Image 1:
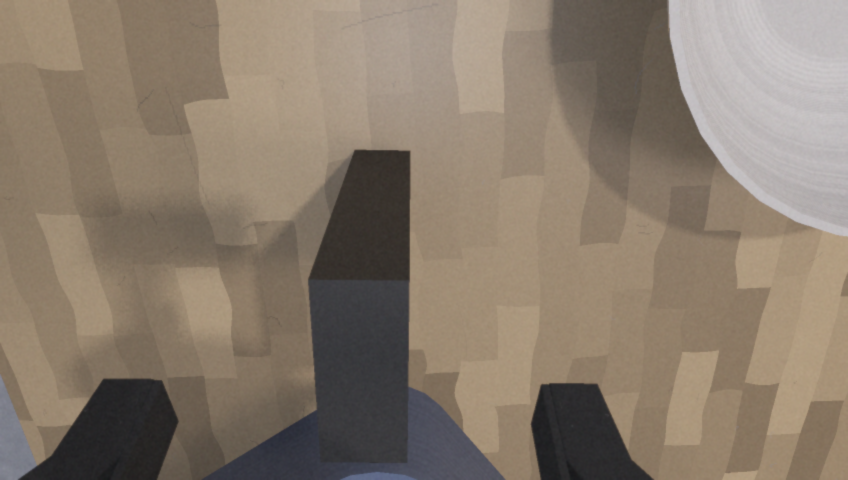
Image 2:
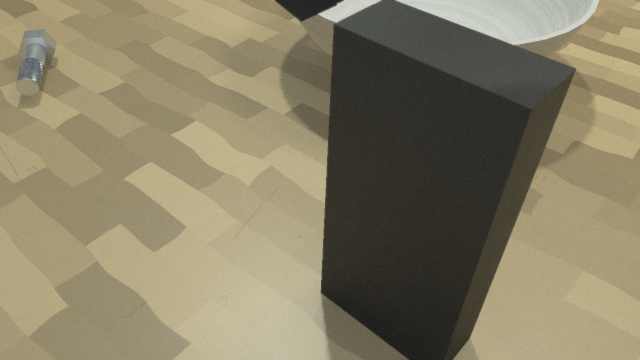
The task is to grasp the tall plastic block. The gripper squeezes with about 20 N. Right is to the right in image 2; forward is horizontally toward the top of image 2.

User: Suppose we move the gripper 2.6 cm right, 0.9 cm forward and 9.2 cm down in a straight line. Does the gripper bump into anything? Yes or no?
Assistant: Yes
